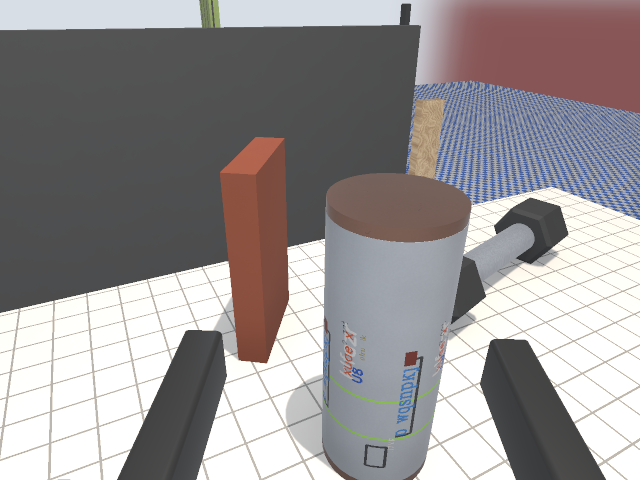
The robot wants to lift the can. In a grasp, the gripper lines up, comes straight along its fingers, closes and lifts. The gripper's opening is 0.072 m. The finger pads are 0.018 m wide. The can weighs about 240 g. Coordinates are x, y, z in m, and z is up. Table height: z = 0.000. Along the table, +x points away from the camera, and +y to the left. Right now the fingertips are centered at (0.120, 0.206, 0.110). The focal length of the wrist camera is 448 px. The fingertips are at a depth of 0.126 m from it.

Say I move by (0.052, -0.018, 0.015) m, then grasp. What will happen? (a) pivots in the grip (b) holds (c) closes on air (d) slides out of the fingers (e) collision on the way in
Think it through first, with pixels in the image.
Open fingertips: (298, 223) and (495, 228)
Their height above the table: 0.125 m
Way in: clear.
The fingers overlap it by 0.020 m from their tips.
Width at the pads: 0.049 m
Once gripped, the pads press on it about 15° from head-on.
Weight: about 240 g
Center of mass: (383, 338)
The pads can hold that.
Answer: b

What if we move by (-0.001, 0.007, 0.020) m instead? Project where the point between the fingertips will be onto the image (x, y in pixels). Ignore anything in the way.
(329, 298)

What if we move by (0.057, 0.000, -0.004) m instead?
(343, 263)

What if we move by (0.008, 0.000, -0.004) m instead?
(351, 345)

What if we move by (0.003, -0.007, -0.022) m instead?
(372, 403)
